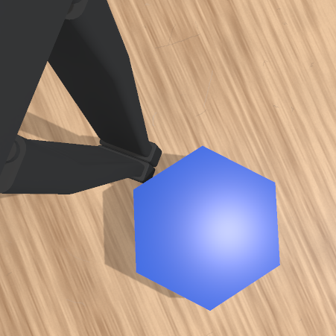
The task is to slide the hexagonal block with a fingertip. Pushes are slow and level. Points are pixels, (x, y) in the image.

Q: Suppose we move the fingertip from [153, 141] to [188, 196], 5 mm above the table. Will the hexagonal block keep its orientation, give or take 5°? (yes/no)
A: yes
